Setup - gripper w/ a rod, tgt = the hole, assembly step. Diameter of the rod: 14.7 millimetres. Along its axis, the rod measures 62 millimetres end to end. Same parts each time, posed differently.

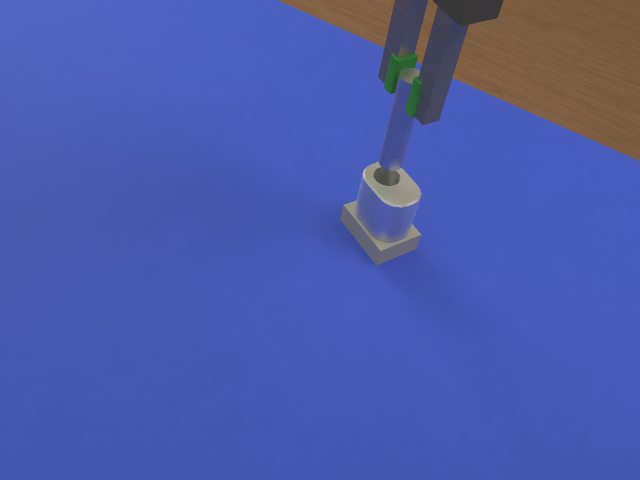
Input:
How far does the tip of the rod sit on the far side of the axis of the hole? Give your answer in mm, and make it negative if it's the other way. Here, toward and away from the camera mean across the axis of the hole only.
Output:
0.0
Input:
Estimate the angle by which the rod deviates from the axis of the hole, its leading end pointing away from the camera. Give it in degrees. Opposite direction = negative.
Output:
0.0
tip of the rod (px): [390, 162]

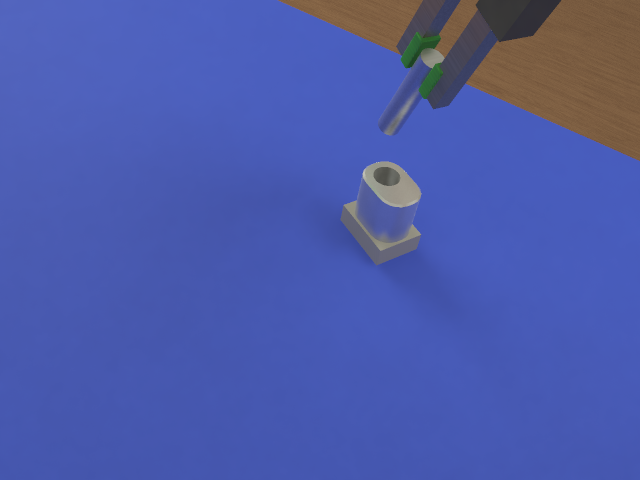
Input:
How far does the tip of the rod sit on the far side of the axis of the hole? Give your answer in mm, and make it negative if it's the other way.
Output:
25.8
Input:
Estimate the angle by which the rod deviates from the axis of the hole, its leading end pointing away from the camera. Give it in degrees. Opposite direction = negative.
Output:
9.9
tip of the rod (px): [388, 125]

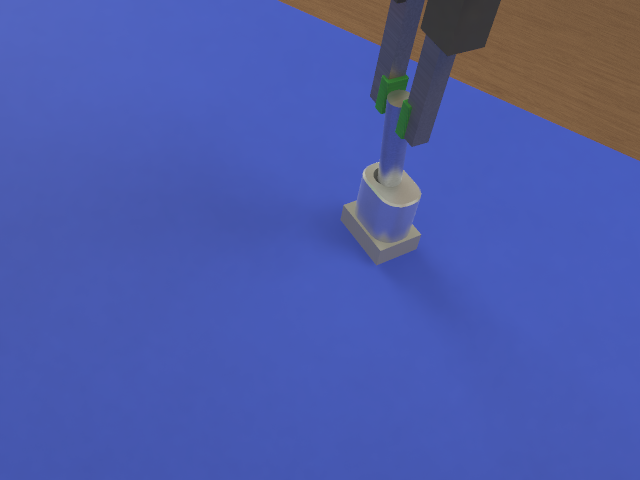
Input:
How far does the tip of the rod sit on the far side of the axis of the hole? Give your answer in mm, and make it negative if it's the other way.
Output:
-2.1
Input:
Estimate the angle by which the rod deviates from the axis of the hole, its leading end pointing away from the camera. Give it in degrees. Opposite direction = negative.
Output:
4.4
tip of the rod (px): [389, 178]

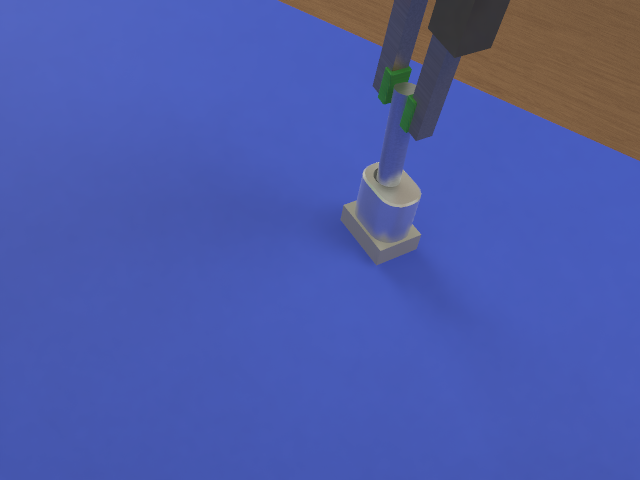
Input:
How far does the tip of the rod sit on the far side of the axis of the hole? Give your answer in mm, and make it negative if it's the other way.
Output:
-3.6
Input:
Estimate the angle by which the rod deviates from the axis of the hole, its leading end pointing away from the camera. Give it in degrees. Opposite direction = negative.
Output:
-6.2
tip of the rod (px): [388, 179]

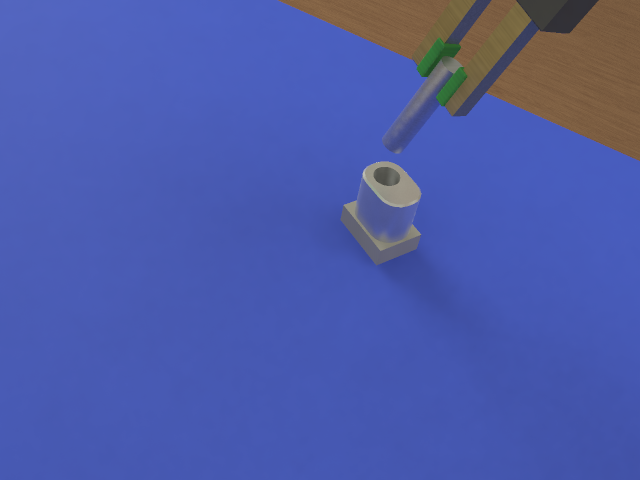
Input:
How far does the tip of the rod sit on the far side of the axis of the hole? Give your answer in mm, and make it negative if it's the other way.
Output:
3.1
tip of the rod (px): [392, 144]

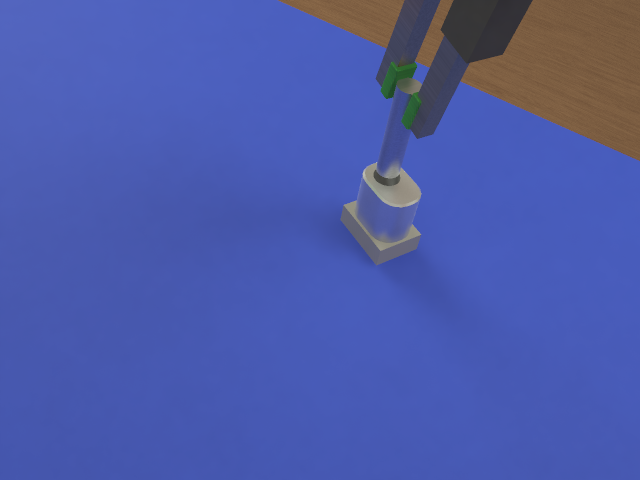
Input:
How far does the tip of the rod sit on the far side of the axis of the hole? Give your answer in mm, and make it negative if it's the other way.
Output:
0.3
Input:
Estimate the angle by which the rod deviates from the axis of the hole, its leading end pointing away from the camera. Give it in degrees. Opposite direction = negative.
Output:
0.0
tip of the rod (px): [387, 169]

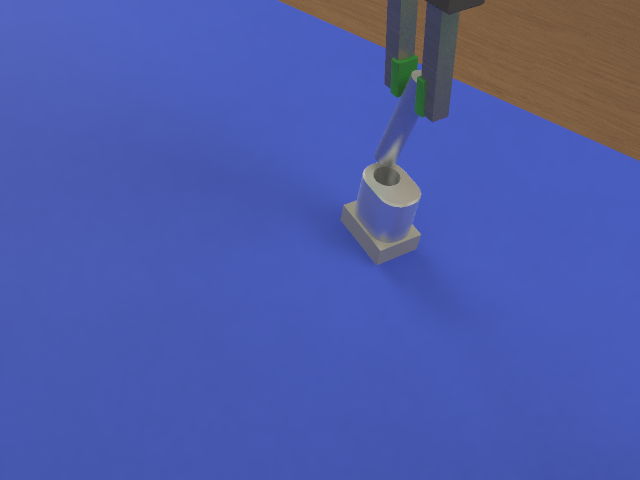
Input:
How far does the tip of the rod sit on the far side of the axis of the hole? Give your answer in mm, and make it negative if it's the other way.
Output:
11.8
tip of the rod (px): [385, 157]
